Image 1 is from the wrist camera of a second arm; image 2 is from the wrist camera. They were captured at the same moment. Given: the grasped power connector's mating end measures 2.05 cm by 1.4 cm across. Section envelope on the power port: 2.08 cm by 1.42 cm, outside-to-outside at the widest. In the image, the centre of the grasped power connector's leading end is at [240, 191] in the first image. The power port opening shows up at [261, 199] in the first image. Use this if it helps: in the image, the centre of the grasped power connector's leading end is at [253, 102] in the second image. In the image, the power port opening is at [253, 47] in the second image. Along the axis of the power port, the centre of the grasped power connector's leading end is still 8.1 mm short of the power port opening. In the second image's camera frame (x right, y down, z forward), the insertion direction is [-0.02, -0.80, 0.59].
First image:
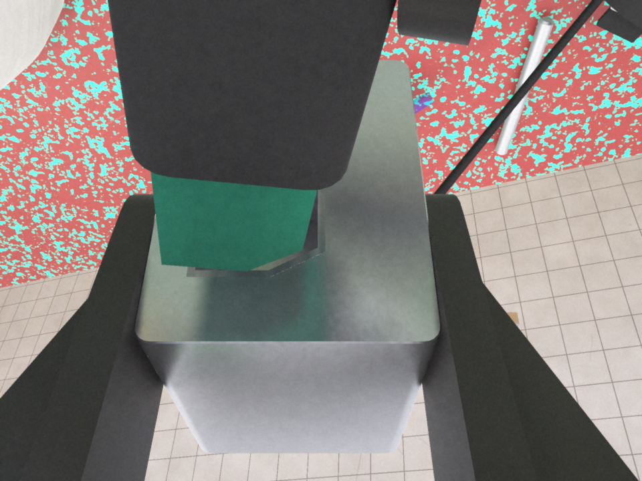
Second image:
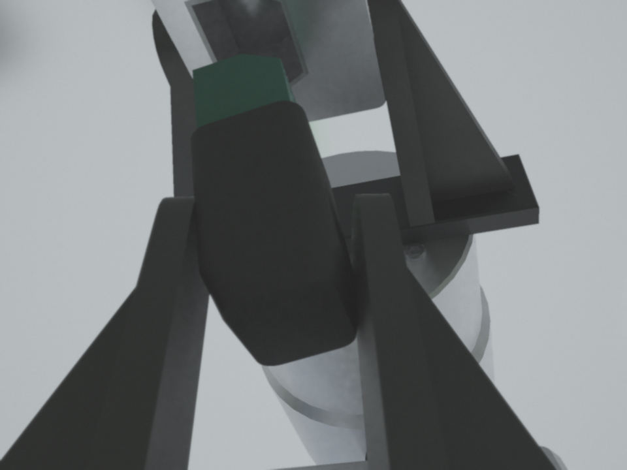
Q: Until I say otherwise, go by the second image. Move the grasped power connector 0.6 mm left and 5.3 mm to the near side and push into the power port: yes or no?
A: No. Tilt the grasped power connector's rear end 8 deg left and 3 deg to the far side, pivoting on its tip. Then make that move, and guide it straight in.
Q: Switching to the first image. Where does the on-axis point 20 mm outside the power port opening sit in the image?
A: [244, 74]
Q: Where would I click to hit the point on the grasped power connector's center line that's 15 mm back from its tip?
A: [247, 88]
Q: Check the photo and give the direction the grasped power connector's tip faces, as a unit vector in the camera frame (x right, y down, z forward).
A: [-0.15, 0.55, 0.82]
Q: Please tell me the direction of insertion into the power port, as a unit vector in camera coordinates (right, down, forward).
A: [0.00, 0.56, 0.83]
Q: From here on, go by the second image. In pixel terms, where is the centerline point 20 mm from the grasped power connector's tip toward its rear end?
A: [268, 186]
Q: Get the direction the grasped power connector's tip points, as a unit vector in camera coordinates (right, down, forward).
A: [-0.17, -0.77, 0.61]
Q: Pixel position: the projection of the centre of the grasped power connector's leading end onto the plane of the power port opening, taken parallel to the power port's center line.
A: [255, 72]
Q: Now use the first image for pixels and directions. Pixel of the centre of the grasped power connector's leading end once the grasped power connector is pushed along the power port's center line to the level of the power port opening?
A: [247, 233]
